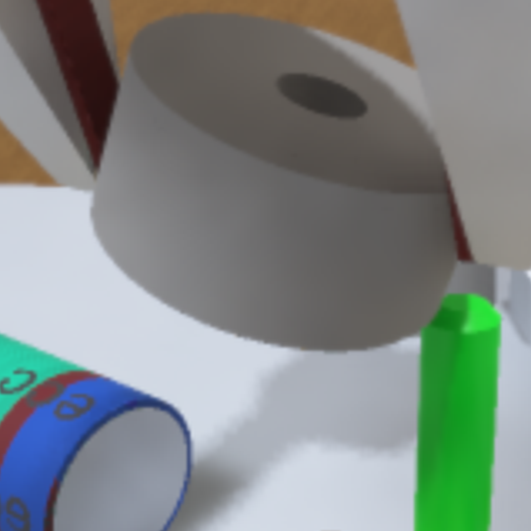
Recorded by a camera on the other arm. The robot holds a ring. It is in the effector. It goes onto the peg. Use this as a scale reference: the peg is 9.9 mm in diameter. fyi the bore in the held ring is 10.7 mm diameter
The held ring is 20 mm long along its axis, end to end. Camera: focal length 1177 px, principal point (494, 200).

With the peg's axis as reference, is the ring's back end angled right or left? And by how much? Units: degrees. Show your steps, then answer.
Leading end at (273, 243)
20 mm back along its center line: (322, 95)
If it were straight, that would be at (273, 77)
The difference has a component of 50.8 px right
At about 8.92 px/mm, that's 50.8 / 8.92 = 5.7 mm
Its back end leans asin(5.7 / 20) = 17° that way, so its leading end points left
Answer: Right, 17°
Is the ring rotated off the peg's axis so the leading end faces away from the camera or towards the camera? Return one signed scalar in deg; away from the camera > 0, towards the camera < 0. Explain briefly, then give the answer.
If it were straight, the ring would be seen about 72° from end-on
It's seen about 61° from end-on
Its back end leans 72 - 61 = 11° towards the camera, so its leading end points away from the camera
Answer: 11
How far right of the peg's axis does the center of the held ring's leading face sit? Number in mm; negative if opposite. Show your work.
Leading end at (273, 243), peg at (462, 302)
Gap along the axis ≈ 7.2 mm
Pushed straight on, it lands at (273, 300)
Its miss has a component of 188.7 px left
Scale that way ≈ 8.24 px/mm
Offset = 188.7 / 8.24 = 22.9 mm
Answer: -22.9
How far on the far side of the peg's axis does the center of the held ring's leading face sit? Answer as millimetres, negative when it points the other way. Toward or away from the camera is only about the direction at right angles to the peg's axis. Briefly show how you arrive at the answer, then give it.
Leading end at (273, 243), peg at (462, 302)
Gap along the axis ≈ 7.2 mm
Pushed straight on, it lands at (273, 300)
Its miss has a component of 0.7 px towards the camera
Scale that way ≈ 2.96 px/mm
Offset = 0.7 / 2.96 = 0.2 mm
Answer: -0.2
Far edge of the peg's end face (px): (460, 293)
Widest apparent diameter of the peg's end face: 49 px
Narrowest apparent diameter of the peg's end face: 18 px
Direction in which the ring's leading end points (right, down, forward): [-0.35, 0.85, 0.40]
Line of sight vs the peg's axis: 69°
